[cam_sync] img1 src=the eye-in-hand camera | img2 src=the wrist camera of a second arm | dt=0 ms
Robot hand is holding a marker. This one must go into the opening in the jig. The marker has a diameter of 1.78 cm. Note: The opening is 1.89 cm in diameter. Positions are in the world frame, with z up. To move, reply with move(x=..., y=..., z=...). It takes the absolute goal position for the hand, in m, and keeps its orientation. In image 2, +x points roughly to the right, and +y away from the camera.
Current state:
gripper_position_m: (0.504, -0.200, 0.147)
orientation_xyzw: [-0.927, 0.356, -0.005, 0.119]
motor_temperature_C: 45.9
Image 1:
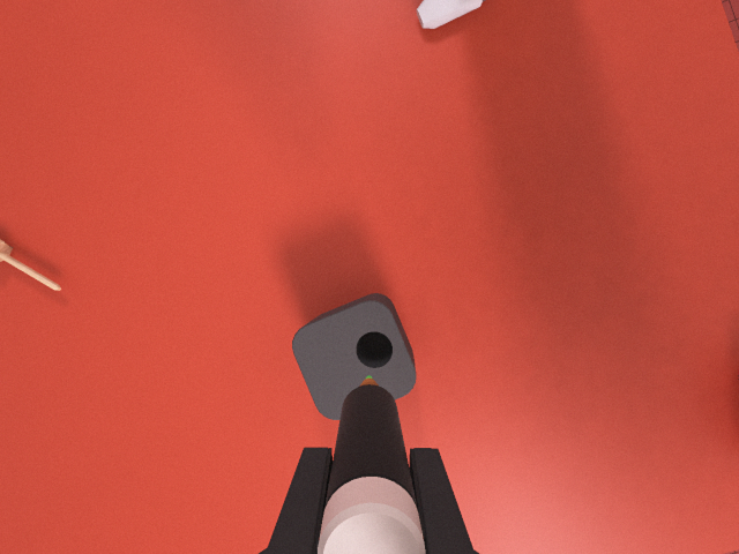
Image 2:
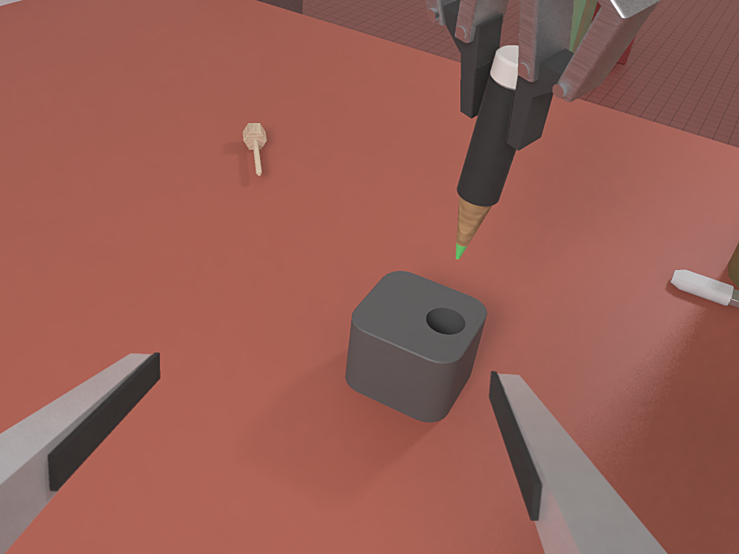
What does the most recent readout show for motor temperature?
45.9 C
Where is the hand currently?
(0.504, -0.200, 0.147)
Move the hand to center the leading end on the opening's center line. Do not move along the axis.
move(x=0.505, y=-0.198, z=0.147)
